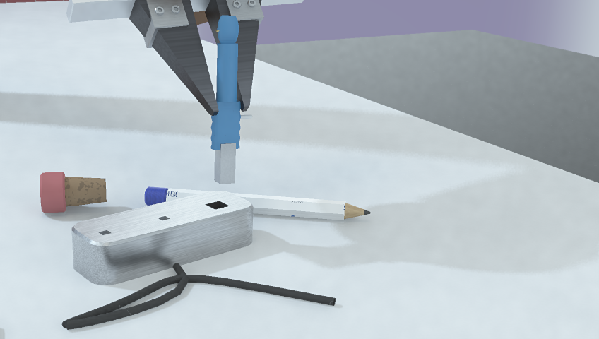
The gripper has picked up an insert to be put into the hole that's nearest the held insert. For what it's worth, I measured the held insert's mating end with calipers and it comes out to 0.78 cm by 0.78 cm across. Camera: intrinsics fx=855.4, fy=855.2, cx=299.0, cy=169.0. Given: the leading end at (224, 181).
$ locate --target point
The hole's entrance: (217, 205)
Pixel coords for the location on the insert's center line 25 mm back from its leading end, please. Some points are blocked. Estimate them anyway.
(225, 131)
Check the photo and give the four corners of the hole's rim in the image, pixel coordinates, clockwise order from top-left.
(204, 204), (219, 200), (229, 205), (215, 209)
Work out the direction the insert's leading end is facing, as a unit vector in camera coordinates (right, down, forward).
[-0.04, 0.97, 0.22]
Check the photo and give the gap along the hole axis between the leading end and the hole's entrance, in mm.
11.3
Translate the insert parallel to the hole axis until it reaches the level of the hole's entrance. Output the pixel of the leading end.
(224, 203)
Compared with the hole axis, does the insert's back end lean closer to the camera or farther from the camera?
farther
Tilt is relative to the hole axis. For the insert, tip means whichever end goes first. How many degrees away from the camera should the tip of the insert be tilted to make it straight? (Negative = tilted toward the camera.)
5°
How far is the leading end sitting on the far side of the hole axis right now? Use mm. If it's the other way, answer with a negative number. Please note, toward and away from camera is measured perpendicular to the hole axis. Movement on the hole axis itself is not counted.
2.4
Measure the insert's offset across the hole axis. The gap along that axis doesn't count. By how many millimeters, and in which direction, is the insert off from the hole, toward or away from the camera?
2.4 mm away from the camera
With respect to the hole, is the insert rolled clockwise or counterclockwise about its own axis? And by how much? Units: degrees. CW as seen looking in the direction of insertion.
Hard to tell from this view: probably between 31° clockwise and 2° clockwise. I'd look again from closer, or from another side.
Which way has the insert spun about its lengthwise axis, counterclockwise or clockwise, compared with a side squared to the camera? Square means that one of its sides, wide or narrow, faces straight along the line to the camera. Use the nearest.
counterclockwise
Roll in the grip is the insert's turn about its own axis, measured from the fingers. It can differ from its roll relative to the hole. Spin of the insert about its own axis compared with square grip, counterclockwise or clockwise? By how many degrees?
Can't tell exactly from this view: probably between 6° clockwise and 23° counterclockwise. I'd look again from closer, or from another side.
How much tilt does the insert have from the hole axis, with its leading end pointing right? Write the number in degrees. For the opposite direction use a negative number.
-1
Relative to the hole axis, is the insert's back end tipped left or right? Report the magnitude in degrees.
1° right
